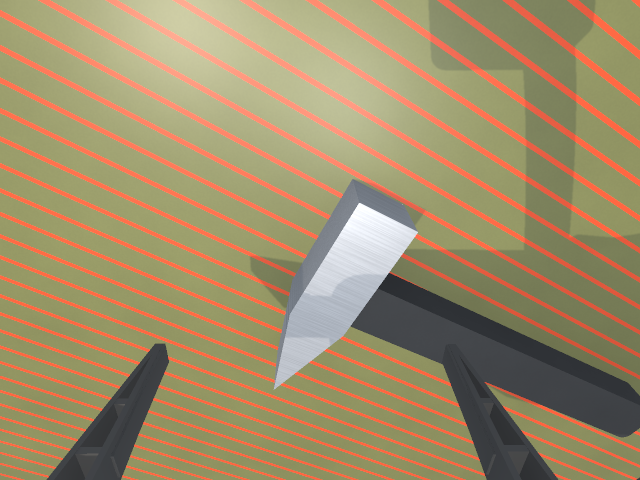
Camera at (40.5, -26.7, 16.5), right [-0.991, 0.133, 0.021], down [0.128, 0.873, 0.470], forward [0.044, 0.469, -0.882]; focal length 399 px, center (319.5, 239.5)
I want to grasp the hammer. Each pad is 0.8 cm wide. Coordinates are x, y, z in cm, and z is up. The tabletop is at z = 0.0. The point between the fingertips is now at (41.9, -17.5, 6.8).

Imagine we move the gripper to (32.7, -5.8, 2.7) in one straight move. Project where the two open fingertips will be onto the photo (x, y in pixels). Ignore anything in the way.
(426, 438) and (588, 437)

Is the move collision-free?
Yes.

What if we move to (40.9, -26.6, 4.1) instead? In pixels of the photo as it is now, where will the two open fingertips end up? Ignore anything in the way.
(133, 26) and (458, 34)

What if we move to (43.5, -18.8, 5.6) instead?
(120, 303) and (386, 304)

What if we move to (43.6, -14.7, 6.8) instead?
(145, 416) and (395, 416)
